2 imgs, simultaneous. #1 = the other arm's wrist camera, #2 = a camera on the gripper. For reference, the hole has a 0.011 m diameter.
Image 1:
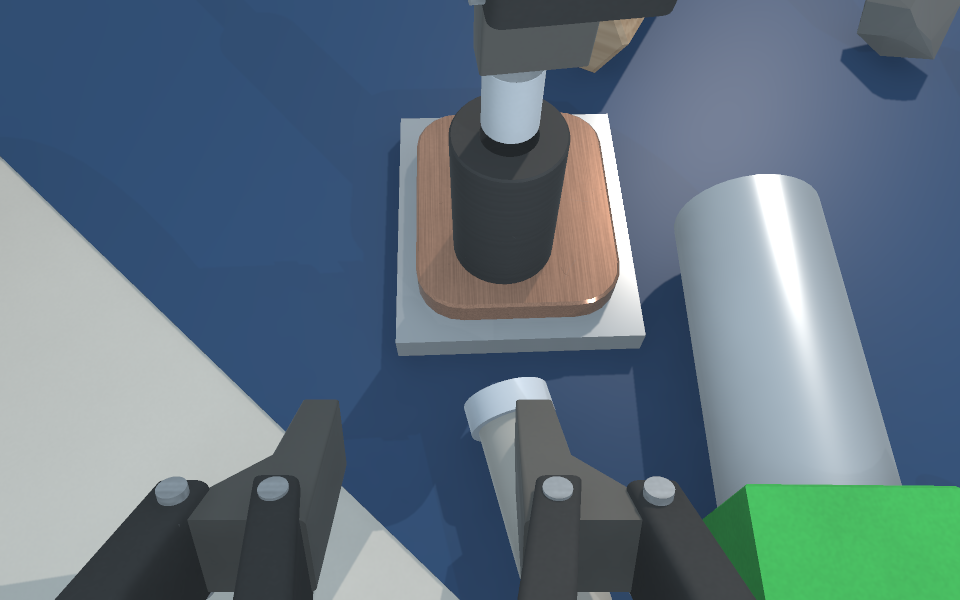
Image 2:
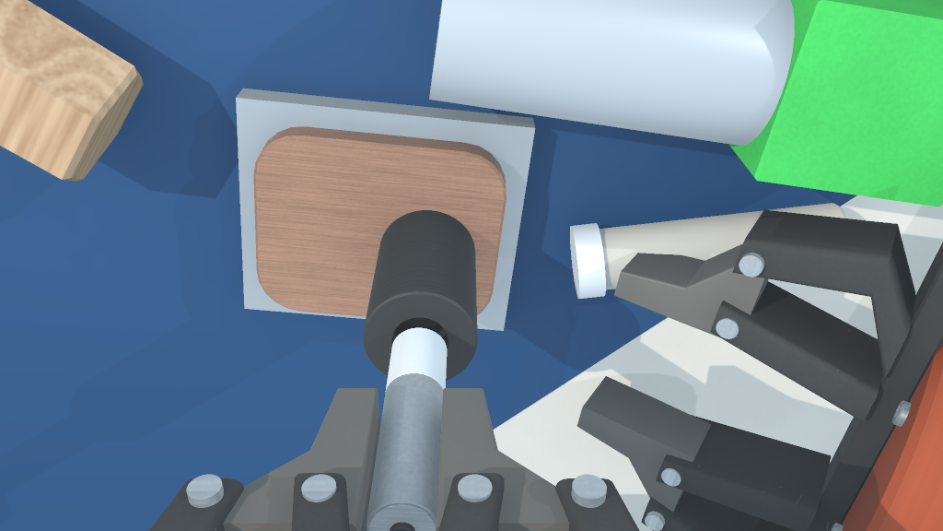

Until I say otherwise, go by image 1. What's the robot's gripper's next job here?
It's lined up and straight, so slide it straight in.
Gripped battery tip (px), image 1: (510, 123)
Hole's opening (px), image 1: (509, 133)
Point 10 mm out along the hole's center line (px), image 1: (511, 92)
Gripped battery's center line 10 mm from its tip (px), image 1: (513, 80)
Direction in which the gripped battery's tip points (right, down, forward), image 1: [-0.01, 0.50, 0.86]
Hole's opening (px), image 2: (420, 341)
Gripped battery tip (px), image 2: (419, 349)
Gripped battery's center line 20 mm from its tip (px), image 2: (413, 418)
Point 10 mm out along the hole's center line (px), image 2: (417, 373)
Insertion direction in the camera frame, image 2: [-0.01, -0.50, 0.86]
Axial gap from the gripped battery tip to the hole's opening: 2.6 mm
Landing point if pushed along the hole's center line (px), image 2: (420, 341)
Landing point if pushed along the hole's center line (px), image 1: (509, 133)
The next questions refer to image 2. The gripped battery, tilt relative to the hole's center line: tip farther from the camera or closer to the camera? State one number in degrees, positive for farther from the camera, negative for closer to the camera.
0
